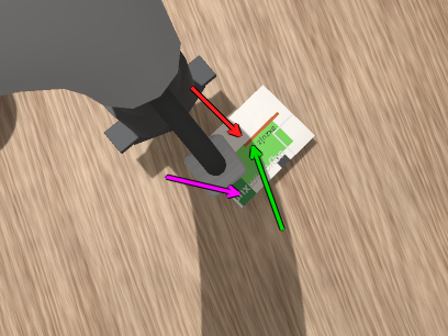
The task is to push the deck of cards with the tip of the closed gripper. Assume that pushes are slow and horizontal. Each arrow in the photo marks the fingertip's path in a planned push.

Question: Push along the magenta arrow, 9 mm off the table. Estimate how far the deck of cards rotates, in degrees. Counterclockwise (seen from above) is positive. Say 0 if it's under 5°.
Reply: 20
